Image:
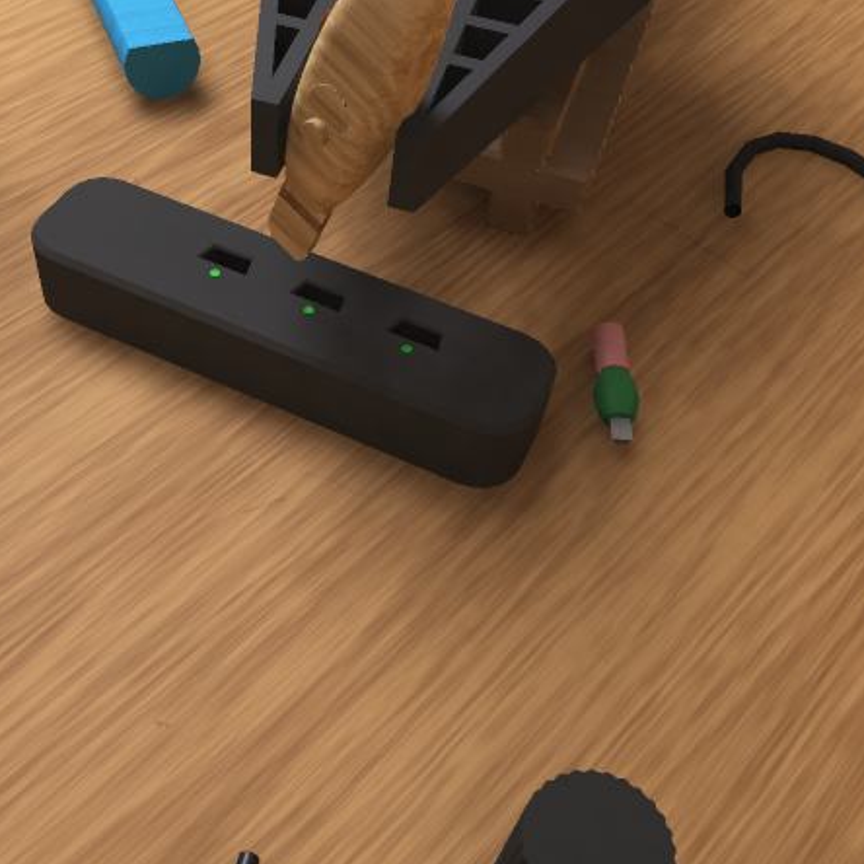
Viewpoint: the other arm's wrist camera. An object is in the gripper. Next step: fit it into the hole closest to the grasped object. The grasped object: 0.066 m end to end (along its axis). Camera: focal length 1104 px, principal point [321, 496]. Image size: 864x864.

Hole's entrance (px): [321, 294]
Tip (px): [288, 245]
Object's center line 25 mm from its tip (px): [330, 154]
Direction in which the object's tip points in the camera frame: [-0.32, 0.44, 0.84]
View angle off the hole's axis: 47°
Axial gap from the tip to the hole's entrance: 14 mm
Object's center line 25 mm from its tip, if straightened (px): [292, 133]
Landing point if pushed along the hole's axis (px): [286, 298]

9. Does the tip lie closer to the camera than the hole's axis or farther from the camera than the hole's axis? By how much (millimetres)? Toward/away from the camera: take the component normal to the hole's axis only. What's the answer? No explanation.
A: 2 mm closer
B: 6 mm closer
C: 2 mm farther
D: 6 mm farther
A

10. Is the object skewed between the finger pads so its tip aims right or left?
Left

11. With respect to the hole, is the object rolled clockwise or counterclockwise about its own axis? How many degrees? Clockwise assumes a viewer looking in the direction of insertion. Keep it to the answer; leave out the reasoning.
15° clockwise

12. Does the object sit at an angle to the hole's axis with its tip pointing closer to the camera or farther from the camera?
Farther

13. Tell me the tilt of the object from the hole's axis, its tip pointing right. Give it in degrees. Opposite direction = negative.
-16

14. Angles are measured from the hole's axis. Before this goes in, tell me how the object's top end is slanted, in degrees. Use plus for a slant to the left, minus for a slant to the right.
-16°
